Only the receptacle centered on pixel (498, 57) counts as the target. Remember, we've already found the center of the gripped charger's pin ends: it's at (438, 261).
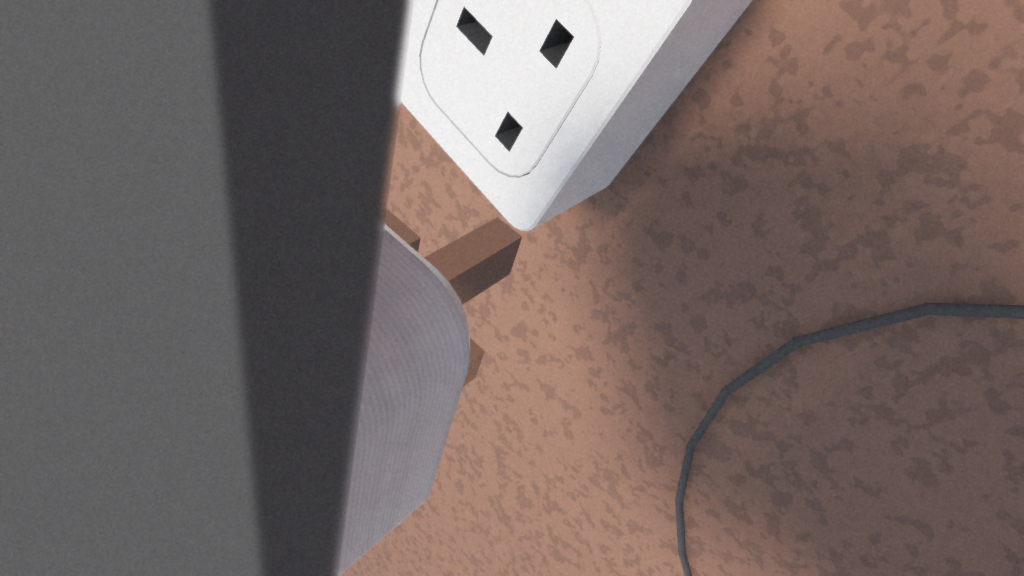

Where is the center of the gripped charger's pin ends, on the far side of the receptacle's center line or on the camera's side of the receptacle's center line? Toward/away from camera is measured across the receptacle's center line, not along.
camera's side

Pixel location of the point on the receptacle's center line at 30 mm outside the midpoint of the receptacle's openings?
(376, 92)

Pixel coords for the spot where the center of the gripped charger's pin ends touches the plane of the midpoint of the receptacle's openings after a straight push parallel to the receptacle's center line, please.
(619, 164)

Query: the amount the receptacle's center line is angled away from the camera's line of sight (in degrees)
44

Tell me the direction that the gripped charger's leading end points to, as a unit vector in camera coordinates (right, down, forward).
[0.65, -0.43, 0.62]

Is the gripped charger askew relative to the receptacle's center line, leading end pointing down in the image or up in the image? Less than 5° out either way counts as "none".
none

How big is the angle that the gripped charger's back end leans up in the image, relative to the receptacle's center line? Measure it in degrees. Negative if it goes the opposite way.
-1

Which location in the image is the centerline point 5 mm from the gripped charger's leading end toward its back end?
(411, 277)

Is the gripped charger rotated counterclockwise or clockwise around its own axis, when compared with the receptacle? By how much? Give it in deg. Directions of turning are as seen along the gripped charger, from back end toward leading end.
13° counterclockwise

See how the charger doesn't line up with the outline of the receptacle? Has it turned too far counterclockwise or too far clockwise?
counterclockwise

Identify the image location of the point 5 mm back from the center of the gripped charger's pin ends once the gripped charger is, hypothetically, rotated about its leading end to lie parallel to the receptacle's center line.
(411, 276)
